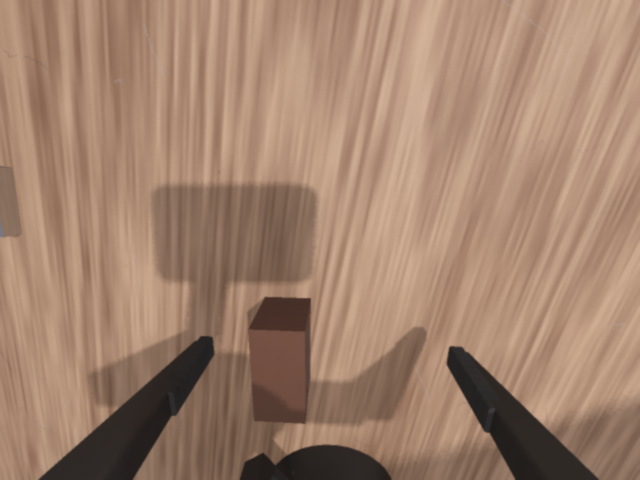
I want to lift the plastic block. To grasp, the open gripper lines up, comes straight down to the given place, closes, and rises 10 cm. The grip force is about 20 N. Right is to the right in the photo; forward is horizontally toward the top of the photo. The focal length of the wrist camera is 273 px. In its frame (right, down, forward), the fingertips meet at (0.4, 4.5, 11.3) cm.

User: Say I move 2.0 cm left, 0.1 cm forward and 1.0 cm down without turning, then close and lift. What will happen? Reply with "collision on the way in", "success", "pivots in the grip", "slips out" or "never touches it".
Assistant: success
